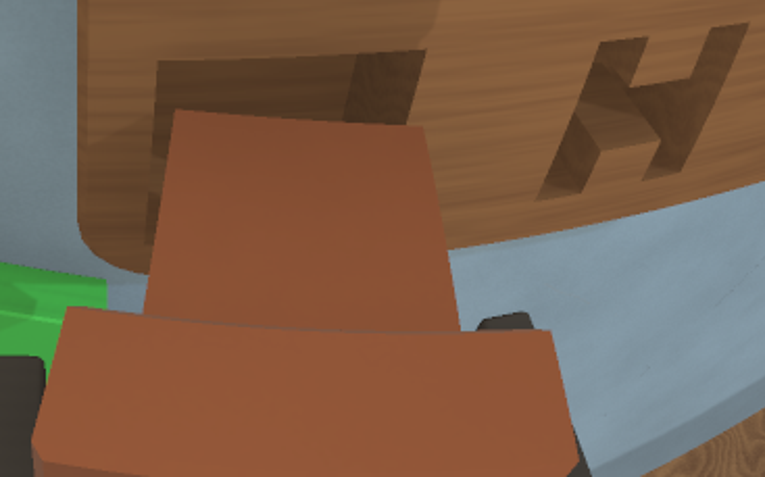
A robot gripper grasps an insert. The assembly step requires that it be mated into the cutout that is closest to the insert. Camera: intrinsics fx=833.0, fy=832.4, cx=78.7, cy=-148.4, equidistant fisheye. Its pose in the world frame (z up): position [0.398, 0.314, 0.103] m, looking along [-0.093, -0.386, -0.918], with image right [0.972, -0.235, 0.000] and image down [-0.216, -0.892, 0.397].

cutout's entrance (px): (279, 157)
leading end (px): (282, 205)
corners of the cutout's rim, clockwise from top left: (157, 60), (427, 49), (372, 230), (144, 245)
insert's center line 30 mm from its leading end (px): (277, 414)
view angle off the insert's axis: 47°
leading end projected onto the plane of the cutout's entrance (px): (276, 180)
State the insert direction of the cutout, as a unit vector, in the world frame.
[0.00, 0.00, -1.00]
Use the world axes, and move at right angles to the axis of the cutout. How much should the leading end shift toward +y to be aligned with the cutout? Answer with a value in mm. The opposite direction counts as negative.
4
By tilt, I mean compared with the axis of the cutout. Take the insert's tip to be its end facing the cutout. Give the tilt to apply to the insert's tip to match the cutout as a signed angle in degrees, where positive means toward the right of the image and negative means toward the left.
-10°
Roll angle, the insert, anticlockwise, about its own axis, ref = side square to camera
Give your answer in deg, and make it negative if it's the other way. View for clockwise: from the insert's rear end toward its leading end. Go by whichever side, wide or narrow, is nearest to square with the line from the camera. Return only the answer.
-9
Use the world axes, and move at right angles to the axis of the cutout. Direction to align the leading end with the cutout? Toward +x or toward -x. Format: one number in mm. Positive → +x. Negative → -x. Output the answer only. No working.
1
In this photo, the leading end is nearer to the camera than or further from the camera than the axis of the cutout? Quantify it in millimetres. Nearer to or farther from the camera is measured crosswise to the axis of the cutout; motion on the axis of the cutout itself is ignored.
further, 4 mm
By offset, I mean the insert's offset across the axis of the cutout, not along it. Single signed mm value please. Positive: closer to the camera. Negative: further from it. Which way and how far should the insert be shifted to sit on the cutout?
4
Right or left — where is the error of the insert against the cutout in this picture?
Left
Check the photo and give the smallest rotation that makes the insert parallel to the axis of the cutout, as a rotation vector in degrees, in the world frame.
[3, 10, 0]
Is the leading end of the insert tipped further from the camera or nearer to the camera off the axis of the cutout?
further
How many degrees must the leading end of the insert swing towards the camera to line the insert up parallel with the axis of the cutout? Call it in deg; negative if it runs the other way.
4
